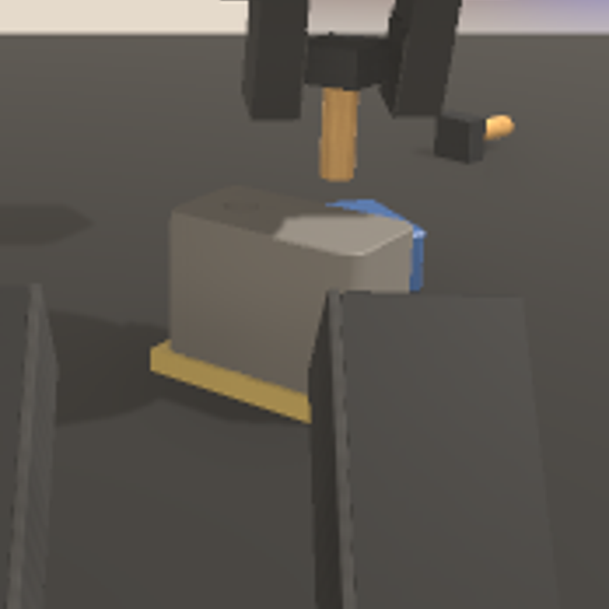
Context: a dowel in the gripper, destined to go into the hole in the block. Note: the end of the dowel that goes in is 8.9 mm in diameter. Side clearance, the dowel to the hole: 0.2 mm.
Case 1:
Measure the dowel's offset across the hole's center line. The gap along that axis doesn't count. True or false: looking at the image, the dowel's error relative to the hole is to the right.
True
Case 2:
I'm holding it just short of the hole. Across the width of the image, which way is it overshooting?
To the right.
